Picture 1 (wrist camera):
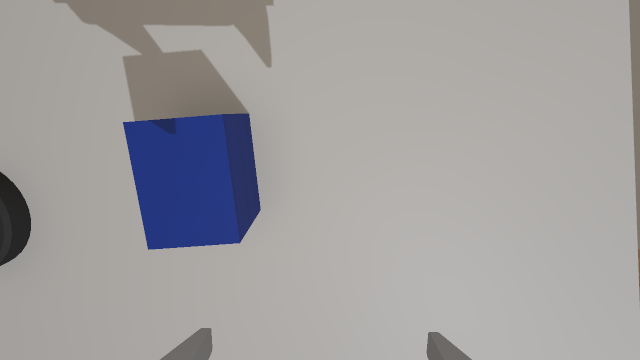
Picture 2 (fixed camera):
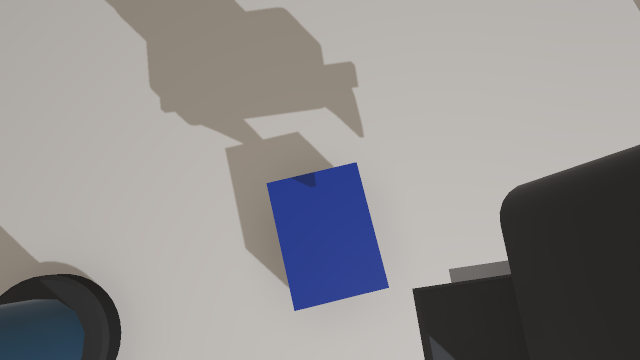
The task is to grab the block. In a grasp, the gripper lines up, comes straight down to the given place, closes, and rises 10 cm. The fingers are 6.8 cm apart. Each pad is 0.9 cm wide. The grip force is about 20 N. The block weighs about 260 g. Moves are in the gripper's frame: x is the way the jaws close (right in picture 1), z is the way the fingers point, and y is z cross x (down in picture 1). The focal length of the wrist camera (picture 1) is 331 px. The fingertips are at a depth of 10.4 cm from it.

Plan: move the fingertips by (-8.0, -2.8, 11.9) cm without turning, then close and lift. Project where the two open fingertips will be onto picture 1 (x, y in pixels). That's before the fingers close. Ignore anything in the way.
(147, 174) and (251, 176)

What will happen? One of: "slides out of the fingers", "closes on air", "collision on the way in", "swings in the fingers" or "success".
success

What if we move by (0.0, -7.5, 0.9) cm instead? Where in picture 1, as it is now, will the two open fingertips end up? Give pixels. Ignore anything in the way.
(208, 95) and (438, 98)

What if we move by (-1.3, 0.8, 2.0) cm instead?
(196, 321) and (375, 324)
